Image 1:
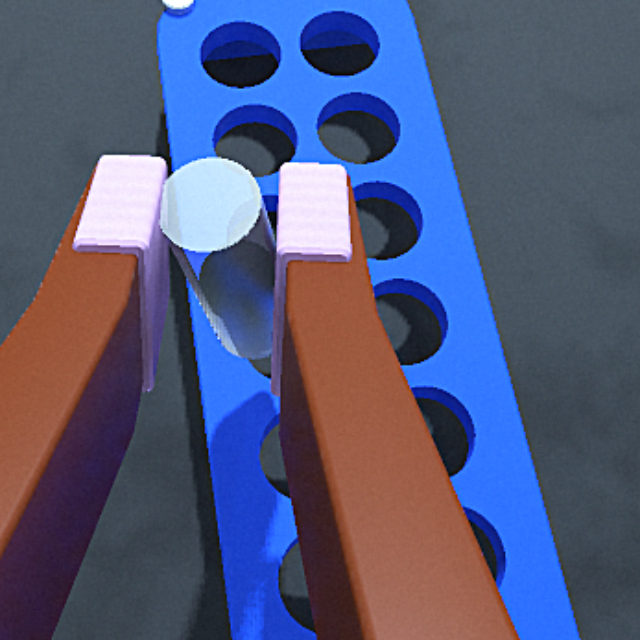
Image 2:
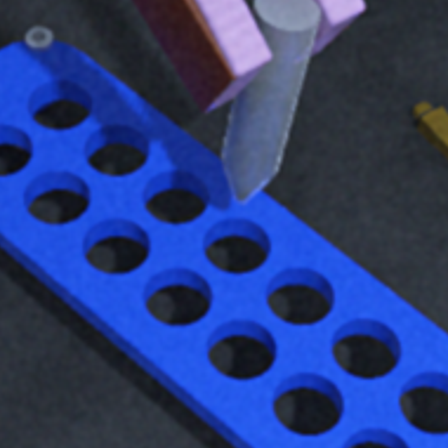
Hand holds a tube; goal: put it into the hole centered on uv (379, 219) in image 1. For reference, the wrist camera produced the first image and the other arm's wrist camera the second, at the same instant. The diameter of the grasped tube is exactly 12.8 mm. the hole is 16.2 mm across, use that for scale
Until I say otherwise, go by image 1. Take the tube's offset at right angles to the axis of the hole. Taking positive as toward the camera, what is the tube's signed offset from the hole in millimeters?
+30.5 mm
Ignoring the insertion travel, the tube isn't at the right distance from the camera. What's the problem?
It's too close to the camera.
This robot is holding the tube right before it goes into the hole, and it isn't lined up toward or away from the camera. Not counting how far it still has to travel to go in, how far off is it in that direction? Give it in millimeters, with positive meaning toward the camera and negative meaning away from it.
+30.5 mm
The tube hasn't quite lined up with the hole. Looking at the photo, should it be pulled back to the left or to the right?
It should be pulled back to the right.
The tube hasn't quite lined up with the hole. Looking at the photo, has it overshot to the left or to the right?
It has overshot to the left.
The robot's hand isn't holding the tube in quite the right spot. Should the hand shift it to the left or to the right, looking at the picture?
It should shift it to the right.
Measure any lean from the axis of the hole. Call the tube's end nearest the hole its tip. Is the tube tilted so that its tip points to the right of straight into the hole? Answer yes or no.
yes
